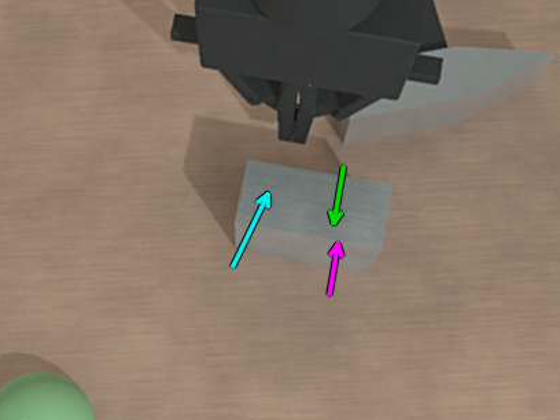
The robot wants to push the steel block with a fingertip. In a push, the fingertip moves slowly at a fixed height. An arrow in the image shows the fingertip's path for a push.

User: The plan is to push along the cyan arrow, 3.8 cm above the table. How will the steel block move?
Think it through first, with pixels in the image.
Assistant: The push goes from (233, 266) to (267, 194).
In the image, it goes mostly up.
The center of mass is at (310, 219). Projected to the push's height, it's at (312, 208).
The push's line passes left of the center of mass.
Pushing up, left of the center of mass, turns it clockwise.
Answer: It slides, and turns clockwise by about 30° (seen from above).
